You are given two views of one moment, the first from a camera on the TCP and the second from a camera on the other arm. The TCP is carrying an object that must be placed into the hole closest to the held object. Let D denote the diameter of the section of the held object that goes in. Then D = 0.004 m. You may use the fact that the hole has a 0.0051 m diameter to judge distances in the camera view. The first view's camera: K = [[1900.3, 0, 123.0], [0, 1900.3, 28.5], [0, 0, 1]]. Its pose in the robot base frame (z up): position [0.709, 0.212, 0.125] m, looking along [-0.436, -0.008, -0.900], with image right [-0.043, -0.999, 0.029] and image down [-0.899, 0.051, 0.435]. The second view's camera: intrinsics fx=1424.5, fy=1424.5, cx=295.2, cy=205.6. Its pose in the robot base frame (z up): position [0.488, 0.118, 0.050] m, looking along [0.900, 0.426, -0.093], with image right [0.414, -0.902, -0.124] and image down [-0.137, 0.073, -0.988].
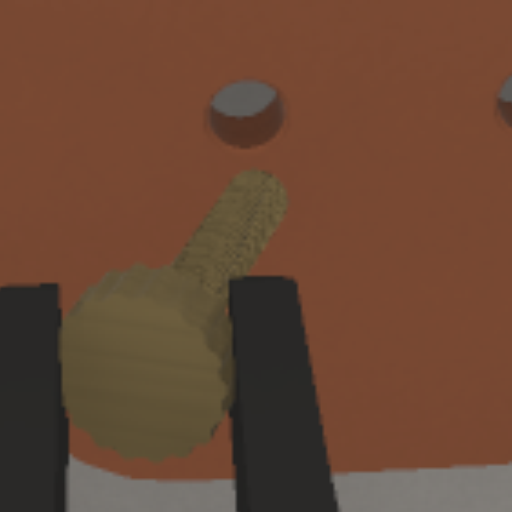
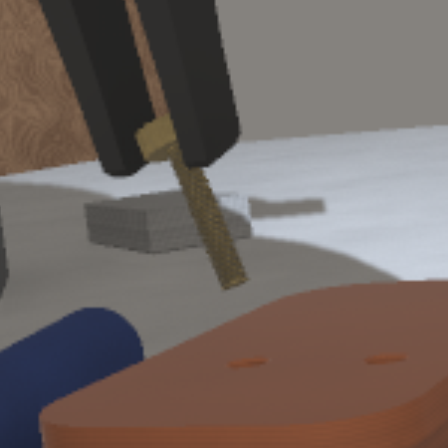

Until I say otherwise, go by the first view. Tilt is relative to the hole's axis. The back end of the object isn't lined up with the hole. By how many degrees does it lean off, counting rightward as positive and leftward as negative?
-19°
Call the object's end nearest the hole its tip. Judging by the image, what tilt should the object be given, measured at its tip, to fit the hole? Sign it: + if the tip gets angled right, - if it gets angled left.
-19°
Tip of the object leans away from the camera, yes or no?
Yes
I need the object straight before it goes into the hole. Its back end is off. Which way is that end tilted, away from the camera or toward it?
Toward the camera.
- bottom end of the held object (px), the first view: (258, 197)
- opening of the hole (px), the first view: (247, 117)
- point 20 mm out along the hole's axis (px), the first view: (277, 285)
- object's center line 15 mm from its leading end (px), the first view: (185, 306)
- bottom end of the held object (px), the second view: (235, 285)
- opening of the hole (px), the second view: (247, 362)
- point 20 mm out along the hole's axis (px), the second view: (227, 210)
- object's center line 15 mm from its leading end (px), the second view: (192, 179)
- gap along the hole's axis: 10.3 mm
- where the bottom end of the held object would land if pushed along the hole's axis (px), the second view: (245, 362)
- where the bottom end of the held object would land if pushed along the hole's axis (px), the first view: (243, 117)
